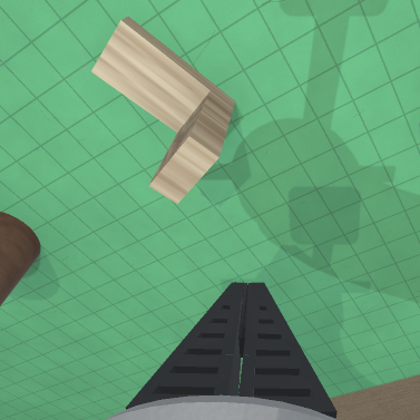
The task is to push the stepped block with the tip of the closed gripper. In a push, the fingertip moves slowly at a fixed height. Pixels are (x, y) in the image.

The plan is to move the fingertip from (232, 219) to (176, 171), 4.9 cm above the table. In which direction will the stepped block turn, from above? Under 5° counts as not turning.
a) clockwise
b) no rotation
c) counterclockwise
a
